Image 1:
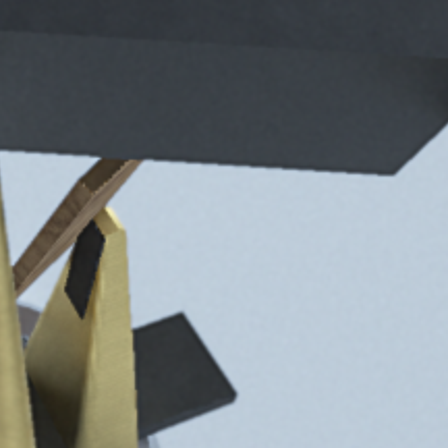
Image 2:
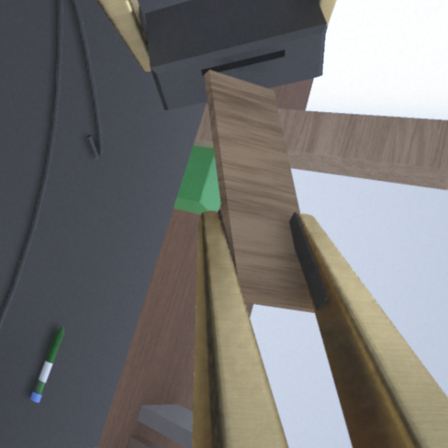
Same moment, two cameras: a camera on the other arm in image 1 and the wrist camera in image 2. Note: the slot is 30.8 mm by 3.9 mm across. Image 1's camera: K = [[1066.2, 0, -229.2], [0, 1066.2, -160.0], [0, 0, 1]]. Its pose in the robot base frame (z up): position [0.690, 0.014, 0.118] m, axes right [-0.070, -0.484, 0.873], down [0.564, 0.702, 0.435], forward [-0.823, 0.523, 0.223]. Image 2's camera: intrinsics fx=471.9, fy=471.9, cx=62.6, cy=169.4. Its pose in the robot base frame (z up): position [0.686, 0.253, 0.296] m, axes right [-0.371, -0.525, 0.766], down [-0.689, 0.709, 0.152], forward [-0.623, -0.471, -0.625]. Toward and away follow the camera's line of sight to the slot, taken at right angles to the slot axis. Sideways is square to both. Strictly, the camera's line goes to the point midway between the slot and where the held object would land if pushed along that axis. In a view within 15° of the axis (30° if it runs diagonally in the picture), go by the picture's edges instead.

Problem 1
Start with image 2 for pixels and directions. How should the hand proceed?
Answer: Tilt the gripped panel's tail end 2 degrees right and 3 degrees to the near side, pivoting on its tip. Turn it 43 degrees counterclockwise, as seen from its tail end. Shift the gripped panel 2 mm right and 2 mm to the near side. Then guide it straight in.
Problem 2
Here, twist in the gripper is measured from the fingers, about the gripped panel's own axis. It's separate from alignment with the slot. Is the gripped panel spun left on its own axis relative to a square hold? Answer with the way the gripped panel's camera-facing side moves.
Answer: No
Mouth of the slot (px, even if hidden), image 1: (176, 122)
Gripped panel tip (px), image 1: (145, 129)
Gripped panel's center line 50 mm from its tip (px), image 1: (63, 232)
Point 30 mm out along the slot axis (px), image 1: (125, 202)
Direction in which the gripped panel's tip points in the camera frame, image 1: [0.05, -0.62, -0.78]
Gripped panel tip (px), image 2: (239, 82)
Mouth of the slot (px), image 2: (242, 63)
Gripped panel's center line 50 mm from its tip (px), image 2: (260, 200)
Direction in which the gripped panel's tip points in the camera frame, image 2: [0.04, -0.88, 0.48]
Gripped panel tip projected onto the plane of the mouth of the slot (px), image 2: (236, 68)
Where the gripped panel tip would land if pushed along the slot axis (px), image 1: (158, 108)
